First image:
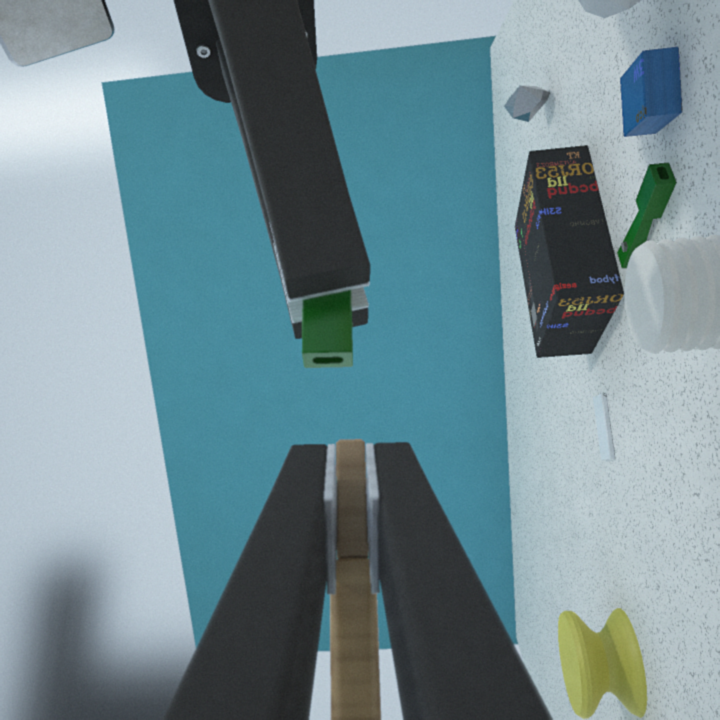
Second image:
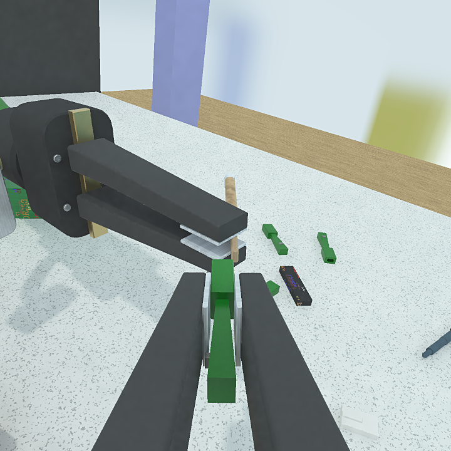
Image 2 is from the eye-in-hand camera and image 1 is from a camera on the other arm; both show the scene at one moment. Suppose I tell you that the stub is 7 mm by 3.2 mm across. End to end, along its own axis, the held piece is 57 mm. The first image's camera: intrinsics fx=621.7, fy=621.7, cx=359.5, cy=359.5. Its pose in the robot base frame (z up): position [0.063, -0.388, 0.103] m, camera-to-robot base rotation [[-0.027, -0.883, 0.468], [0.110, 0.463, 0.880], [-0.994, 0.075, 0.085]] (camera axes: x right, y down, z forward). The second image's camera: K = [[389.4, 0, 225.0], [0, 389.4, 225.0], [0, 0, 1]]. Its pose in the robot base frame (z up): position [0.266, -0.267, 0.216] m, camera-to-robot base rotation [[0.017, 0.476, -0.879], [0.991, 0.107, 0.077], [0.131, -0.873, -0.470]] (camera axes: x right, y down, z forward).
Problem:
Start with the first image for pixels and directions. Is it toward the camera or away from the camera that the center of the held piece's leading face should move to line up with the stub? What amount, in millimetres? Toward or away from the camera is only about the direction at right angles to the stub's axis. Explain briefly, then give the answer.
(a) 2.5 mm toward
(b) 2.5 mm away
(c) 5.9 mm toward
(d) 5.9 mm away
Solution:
The first image: leading end at (327, 360), stub at (350, 440)
The second image: leading end at (222, 271), stub at (235, 257)
Let g be the gap along the axis, d the offset away from the first image's camera, and s the offset to the right in the first image
s ≈ -5.3 mm
In the first image it looks 19.8 mm out along the axis: 0.94 g - 0.35 d - 0.01 s = 19.8
In the second image it looks -5.5 mm across the axis (right is positive): 1.0 d - 0.07 s = -5.5
Solving: g = 18.8 mm, d = -5.9 mm
Answer: d
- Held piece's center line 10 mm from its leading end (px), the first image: (327, 325)
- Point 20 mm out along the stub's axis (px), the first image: (349, 367)
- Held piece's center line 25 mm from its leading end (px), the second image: (222, 312)
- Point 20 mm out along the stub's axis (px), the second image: (236, 283)
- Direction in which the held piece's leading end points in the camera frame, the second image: [0.00, -0.47, 0.88]
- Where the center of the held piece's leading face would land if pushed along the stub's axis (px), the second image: (222, 247)
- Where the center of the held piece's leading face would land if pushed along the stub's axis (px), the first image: (328, 431)
